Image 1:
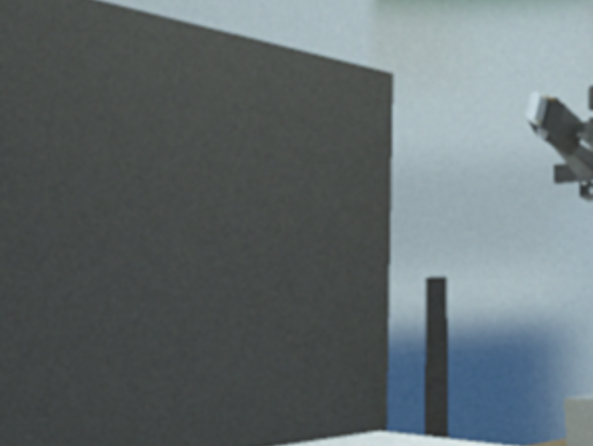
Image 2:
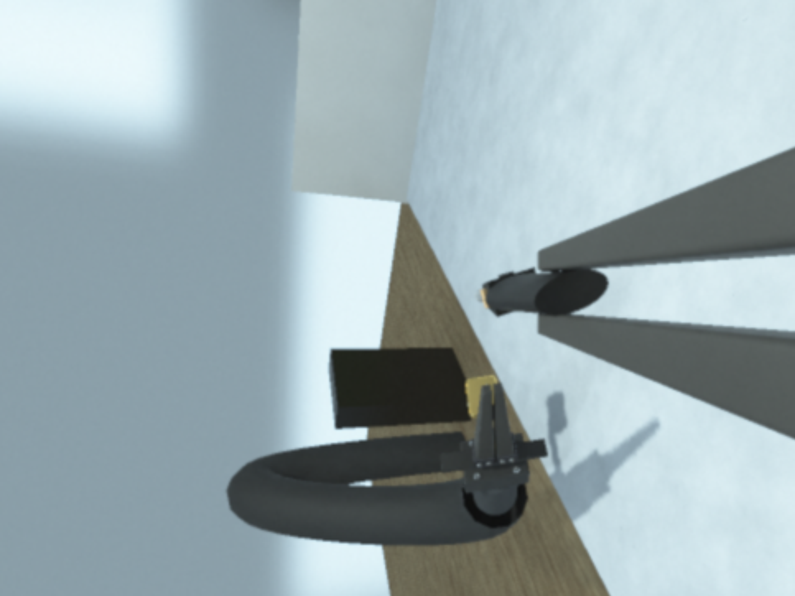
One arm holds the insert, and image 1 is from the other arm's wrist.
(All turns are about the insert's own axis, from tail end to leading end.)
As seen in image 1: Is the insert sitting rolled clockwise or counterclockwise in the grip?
clockwise
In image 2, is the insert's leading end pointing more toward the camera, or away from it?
away
